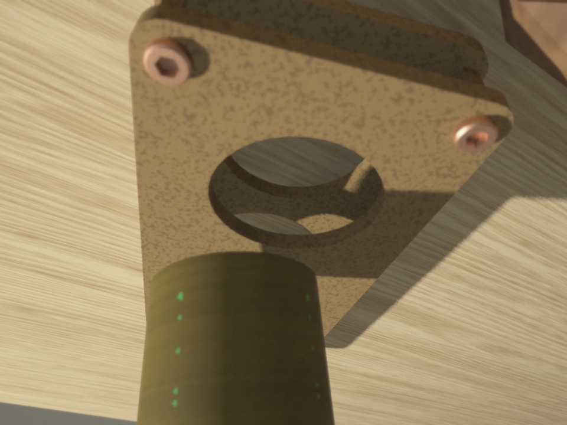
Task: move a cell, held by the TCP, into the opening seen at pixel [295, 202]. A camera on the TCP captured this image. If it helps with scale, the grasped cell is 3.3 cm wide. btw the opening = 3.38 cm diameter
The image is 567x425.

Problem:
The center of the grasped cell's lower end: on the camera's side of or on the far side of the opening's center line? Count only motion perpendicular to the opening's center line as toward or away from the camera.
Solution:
Far side
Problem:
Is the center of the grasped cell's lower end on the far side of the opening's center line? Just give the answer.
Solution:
Yes
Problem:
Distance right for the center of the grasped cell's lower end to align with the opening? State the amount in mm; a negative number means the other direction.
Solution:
10.5
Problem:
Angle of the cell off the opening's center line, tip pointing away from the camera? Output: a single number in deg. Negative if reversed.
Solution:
-5
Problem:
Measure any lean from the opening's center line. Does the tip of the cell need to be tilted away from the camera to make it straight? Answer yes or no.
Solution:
yes
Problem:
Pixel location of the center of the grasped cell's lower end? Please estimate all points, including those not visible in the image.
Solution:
(235, 286)
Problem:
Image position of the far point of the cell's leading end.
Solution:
(236, 312)
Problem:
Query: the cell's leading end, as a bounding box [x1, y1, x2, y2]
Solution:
[151, 249, 316, 312]
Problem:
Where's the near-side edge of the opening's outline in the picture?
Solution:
(306, 137)
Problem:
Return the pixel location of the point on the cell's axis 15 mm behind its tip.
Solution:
(236, 362)
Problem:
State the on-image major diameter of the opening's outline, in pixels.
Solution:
176
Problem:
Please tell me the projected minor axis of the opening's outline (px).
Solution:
111
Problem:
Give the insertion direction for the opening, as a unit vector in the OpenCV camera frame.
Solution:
[0.04, -0.80, 0.60]
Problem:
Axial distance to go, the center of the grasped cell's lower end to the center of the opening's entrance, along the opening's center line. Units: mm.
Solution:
11.7 mm
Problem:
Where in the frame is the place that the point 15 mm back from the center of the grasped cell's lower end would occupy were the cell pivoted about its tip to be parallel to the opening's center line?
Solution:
(226, 360)
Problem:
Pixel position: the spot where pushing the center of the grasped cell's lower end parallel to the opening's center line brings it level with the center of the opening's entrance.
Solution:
(241, 238)
